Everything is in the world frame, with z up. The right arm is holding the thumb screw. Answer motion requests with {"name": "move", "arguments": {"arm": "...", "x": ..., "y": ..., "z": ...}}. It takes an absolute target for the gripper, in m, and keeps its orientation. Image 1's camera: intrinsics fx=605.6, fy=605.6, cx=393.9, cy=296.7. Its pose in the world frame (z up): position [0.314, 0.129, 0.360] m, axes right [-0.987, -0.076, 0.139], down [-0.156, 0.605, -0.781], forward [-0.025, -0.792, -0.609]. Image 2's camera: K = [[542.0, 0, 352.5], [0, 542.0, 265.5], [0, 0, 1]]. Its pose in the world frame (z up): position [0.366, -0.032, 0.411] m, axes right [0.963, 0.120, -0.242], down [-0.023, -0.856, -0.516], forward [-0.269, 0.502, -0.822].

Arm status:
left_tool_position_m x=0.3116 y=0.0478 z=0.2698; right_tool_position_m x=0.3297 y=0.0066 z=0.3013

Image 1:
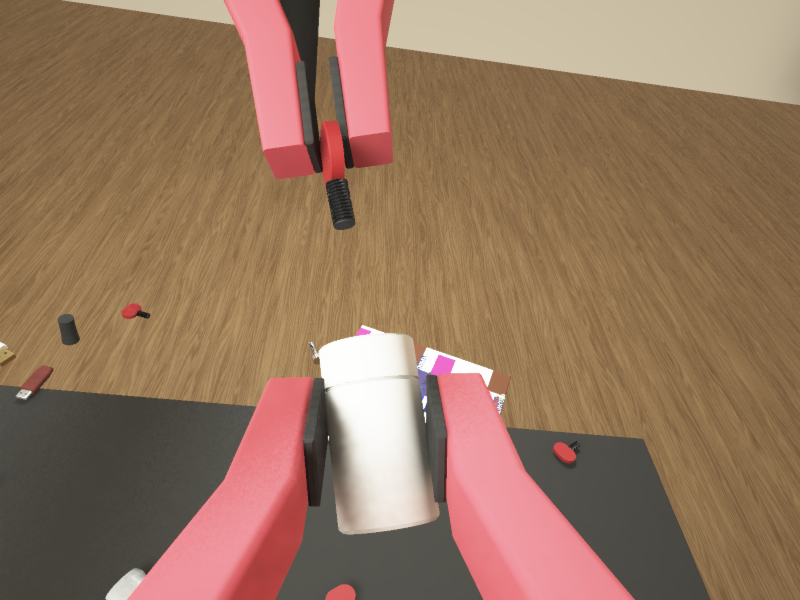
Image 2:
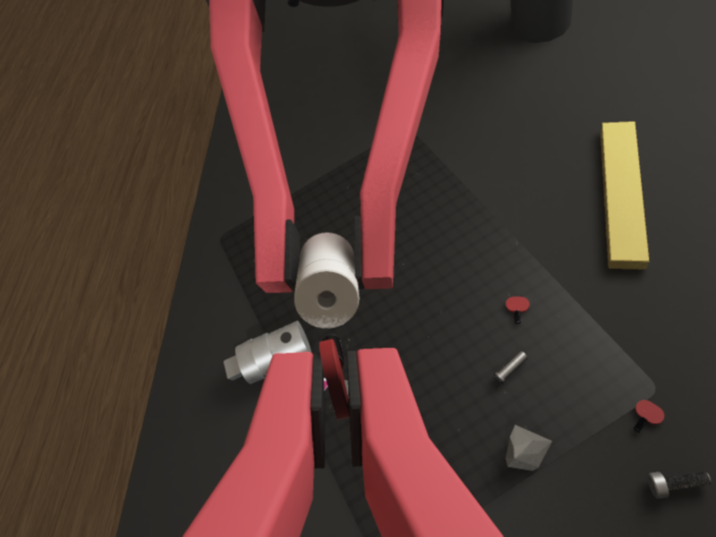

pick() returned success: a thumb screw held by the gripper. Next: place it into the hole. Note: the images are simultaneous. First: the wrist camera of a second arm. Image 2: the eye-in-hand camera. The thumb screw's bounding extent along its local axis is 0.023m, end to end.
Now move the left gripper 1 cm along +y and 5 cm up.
{"name": "move", "arguments": {"arm": "left", "x": 0.3116, "y": 0.0578, "z": 0.3198}}
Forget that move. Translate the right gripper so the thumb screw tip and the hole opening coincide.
{"name": "move", "arguments": {"arm": "right", "x": 0.3212, "y": 0.0262, "z": 0.2865}}
